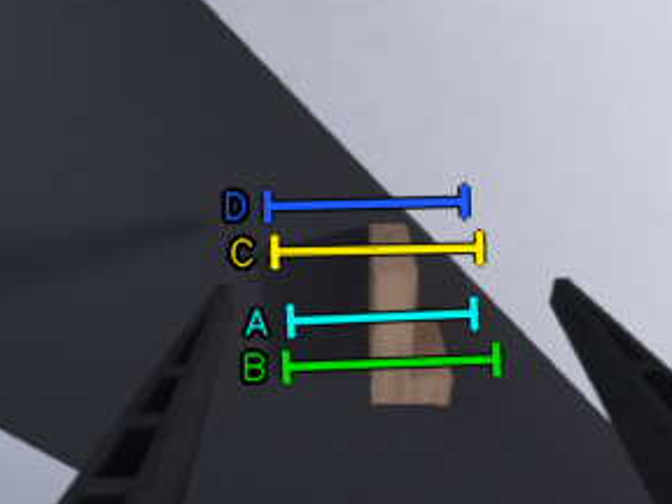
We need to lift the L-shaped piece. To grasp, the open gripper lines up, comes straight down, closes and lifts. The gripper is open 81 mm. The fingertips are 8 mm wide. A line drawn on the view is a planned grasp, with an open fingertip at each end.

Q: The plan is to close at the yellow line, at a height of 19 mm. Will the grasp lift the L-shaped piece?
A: Yes.
